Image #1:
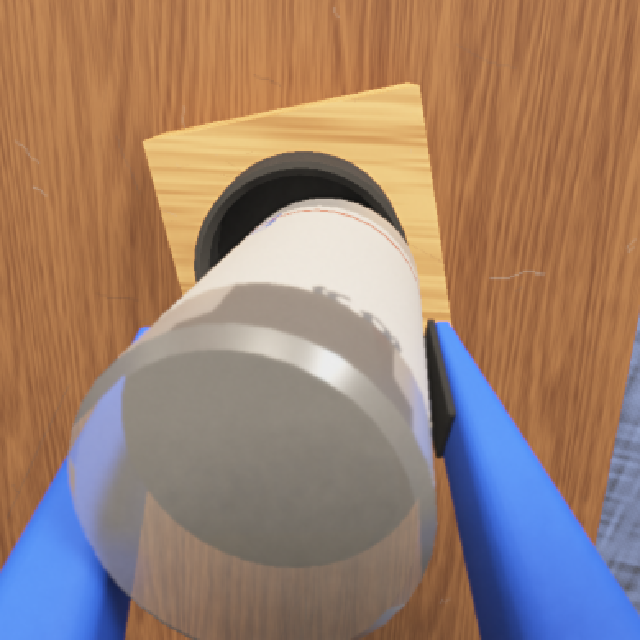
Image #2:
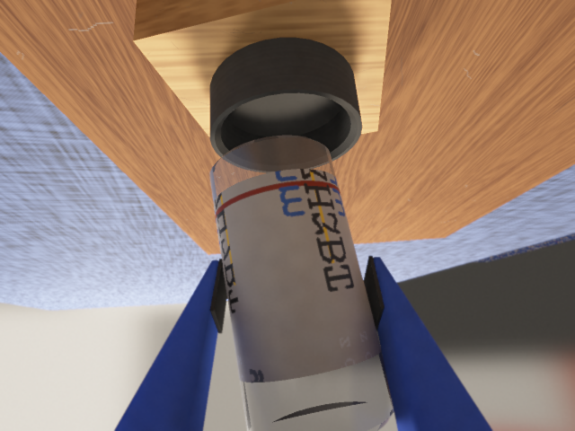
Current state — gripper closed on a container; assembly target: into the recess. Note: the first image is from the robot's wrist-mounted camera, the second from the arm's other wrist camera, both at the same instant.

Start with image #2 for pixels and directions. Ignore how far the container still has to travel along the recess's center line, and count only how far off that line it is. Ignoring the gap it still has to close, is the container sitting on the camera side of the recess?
Yes
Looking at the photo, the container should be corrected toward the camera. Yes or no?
No
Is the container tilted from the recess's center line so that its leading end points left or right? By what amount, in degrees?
Left, 7.0°
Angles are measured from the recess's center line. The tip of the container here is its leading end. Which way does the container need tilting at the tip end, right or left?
Right
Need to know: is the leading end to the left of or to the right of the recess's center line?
Left
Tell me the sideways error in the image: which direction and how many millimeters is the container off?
Left, 6.5 mm
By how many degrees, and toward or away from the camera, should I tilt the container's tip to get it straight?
2.2 degrees, away from the camera.
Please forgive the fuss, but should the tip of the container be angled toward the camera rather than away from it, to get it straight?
No
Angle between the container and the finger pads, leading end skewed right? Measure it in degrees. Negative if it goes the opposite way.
-10.4
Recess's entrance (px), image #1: (300, 269)
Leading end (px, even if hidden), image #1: (326, 285)
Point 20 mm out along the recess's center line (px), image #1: (297, 298)
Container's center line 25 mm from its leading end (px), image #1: (311, 324)
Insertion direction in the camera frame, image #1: [0.08, -0.29, 0.95]
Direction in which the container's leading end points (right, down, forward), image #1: [0.20, -0.25, 0.95]
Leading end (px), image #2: (269, 164)
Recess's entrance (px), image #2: (286, 140)
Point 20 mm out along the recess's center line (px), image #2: (290, 191)
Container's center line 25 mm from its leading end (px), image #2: (283, 233)
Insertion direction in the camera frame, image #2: [-0.07, -0.95, 0.31]
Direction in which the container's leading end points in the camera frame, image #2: [-0.19, -0.94, 0.27]
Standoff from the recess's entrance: 9.6 mm
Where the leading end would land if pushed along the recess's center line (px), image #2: (268, 140)
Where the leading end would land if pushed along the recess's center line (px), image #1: (326, 272)
